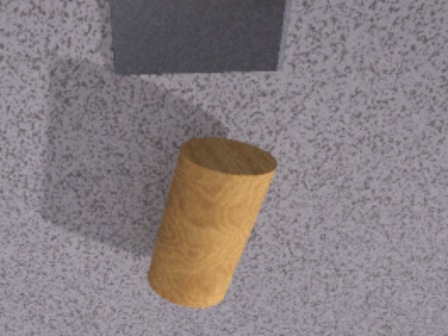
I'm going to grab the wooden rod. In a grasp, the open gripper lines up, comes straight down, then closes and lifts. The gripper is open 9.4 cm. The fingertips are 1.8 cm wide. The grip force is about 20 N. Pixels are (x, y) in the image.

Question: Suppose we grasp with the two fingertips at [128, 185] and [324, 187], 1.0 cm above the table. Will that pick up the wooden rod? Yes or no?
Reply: Yes
